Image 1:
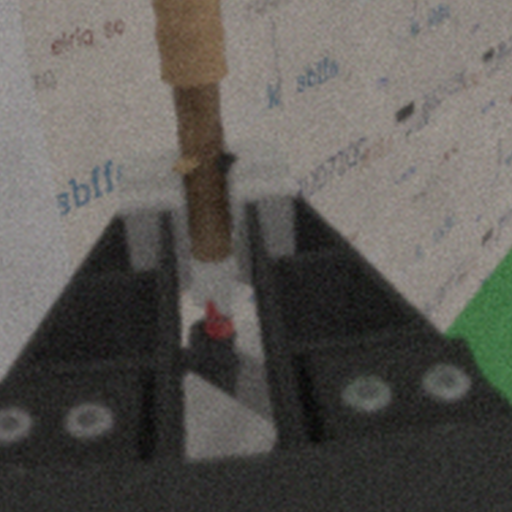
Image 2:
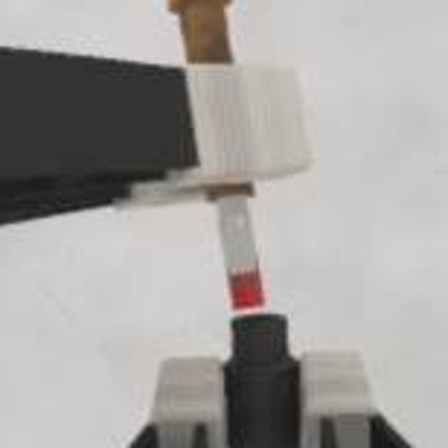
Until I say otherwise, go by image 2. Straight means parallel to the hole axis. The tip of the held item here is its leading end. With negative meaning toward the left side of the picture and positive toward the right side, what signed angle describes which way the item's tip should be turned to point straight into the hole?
-6°

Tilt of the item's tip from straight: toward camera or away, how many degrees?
Toward, 9°

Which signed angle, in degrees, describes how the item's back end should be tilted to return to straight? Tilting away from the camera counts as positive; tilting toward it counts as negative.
-9°

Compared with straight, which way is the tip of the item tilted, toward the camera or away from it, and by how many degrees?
Toward the camera, 9°

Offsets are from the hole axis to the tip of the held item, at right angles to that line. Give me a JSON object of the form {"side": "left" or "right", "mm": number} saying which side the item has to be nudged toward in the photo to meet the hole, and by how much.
{"side": "right", "mm": 1.4}

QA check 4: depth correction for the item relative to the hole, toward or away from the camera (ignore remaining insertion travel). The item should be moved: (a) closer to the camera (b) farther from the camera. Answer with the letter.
b

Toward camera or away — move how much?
2.0 mm away from the camera.
